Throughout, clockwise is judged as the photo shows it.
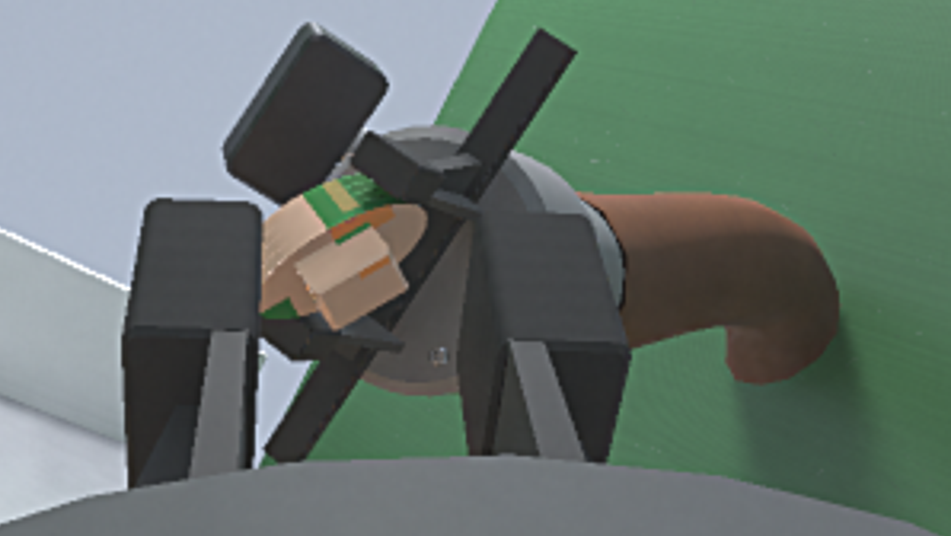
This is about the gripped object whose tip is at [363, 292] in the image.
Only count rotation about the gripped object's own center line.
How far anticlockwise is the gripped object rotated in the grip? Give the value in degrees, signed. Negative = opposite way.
-30
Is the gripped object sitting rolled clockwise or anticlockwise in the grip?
clockwise
